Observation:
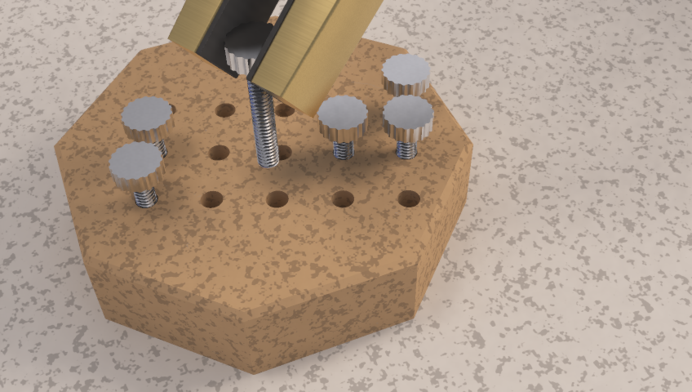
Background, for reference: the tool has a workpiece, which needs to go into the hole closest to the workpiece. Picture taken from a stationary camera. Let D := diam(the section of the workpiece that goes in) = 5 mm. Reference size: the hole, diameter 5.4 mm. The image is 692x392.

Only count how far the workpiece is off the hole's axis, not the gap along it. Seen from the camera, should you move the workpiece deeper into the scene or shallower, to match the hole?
Shallower

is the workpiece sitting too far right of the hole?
no

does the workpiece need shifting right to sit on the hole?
yes
